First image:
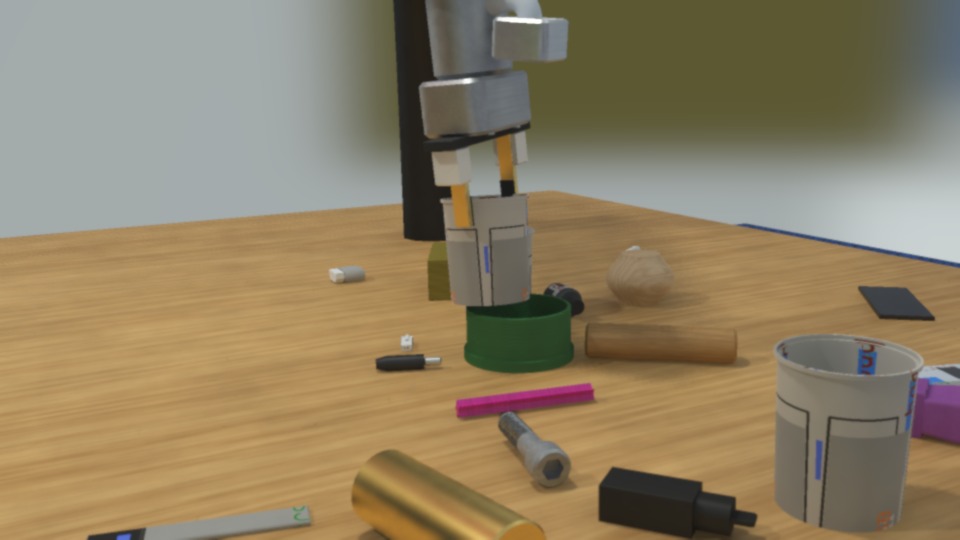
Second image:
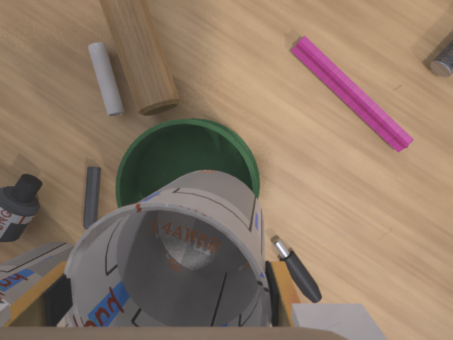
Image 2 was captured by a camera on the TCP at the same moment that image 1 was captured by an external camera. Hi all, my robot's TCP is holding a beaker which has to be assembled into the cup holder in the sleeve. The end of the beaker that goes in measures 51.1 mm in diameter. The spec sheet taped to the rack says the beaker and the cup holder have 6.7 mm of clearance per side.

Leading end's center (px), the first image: [490, 299]
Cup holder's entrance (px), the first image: [518, 305]
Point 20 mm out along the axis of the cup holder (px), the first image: [518, 275]
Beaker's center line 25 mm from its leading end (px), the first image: [488, 261]
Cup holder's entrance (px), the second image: [185, 191]
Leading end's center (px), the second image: [209, 224]
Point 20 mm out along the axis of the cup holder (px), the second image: [175, 199]
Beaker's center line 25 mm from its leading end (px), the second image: [197, 245]
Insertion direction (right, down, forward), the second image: [0.07, -0.10, 0.99]
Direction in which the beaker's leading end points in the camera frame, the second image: [0.13, -0.18, 0.98]
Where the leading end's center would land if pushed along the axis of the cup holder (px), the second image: [210, 221]
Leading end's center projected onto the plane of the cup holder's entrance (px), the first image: [490, 307]
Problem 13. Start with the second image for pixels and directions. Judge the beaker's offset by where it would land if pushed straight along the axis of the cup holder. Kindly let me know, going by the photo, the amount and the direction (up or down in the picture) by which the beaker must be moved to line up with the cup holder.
Up, 14 mm
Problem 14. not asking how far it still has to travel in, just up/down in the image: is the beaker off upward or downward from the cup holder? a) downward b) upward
a
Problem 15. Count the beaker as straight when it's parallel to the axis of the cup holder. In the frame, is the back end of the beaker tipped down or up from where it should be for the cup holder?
down
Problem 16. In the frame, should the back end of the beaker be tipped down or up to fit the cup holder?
up
